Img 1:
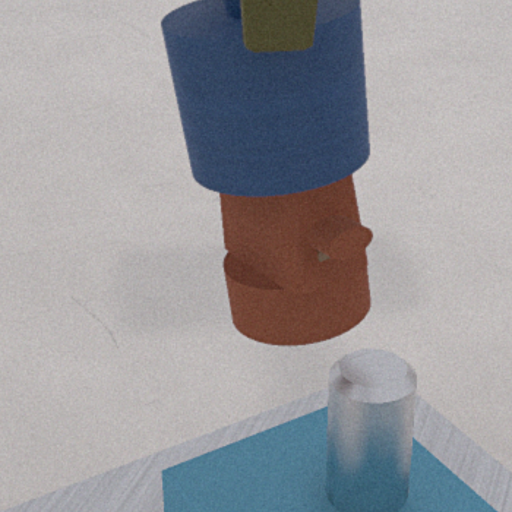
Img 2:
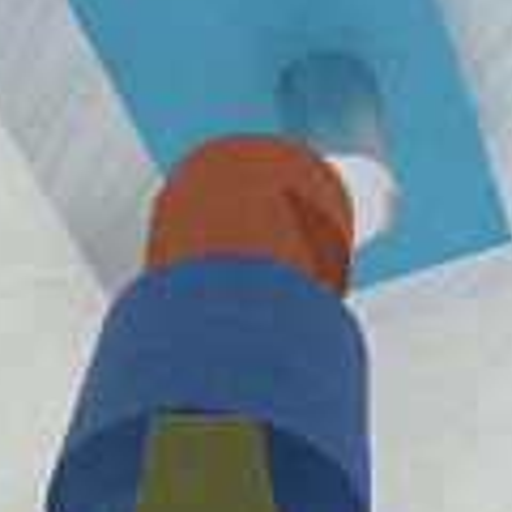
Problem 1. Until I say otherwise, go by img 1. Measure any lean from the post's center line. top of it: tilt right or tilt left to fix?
right
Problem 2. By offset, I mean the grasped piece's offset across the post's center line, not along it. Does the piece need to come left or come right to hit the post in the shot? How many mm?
Right, 13.9 mm
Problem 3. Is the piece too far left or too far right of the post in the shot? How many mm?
Left, 13.9 mm
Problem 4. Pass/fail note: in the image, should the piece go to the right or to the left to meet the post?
To the right
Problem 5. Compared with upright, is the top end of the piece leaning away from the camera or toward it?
away
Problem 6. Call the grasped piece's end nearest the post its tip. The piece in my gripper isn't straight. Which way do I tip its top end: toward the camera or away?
Toward the camera.
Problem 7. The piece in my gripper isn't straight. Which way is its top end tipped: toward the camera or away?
Away from the camera.
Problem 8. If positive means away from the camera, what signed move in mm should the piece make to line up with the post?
-3.8 mm
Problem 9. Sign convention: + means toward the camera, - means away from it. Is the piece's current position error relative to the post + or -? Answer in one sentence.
The error is -.
